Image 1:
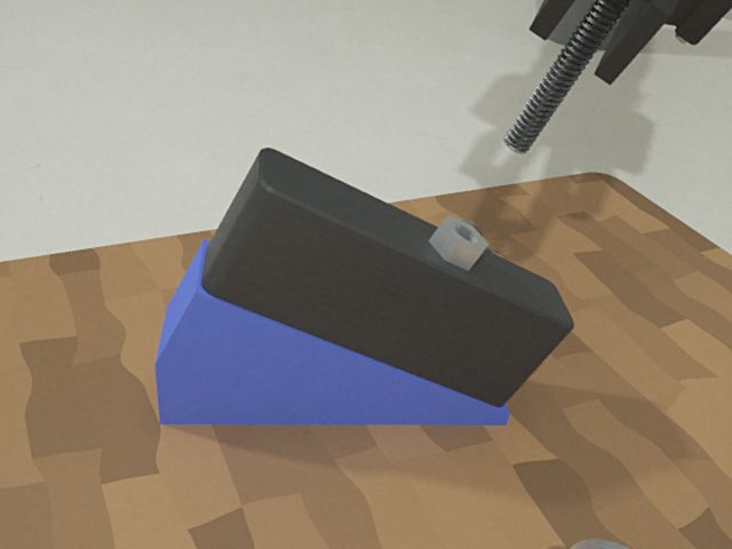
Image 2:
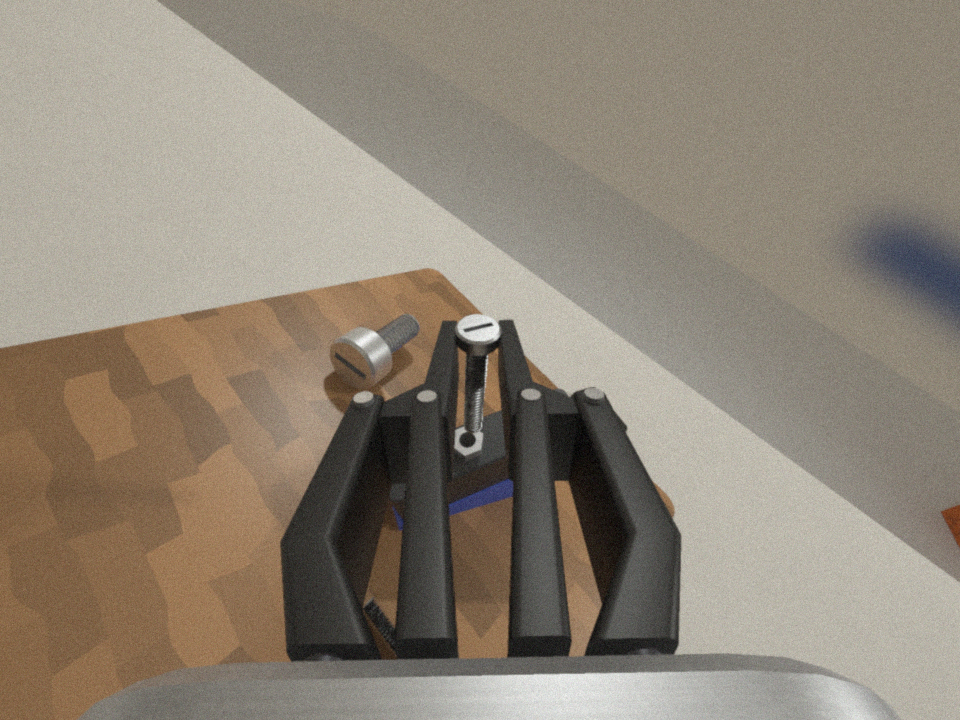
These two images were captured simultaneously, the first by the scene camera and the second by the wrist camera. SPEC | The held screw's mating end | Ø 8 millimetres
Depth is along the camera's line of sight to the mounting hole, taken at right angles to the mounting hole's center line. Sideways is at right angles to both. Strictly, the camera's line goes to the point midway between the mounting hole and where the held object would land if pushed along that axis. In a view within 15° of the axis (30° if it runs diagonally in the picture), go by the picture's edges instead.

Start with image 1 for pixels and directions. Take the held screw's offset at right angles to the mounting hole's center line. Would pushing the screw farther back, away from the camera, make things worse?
Yes
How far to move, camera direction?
5.7 mm toward the camera.
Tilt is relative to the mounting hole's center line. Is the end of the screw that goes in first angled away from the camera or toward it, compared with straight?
away
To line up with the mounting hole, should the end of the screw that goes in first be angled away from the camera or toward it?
toward
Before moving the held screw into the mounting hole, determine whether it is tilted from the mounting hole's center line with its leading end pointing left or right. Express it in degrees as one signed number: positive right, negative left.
2
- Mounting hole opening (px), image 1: [465, 233]
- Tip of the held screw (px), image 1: [514, 145]
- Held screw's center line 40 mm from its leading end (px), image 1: [600, 18]
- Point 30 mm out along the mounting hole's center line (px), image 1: [528, 149]
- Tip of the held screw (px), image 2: [472, 426]
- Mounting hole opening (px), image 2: [467, 439]
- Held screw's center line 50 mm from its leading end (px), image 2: [477, 338]
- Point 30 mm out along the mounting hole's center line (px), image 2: [465, 410]
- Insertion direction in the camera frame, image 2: [0.01, 0.58, 0.82]
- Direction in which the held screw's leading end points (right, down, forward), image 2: [-0.05, 0.71, 0.70]
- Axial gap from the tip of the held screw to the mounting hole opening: 27.3 mm
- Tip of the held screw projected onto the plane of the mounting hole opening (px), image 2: [473, 451]
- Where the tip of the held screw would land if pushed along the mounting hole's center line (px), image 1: [459, 220]
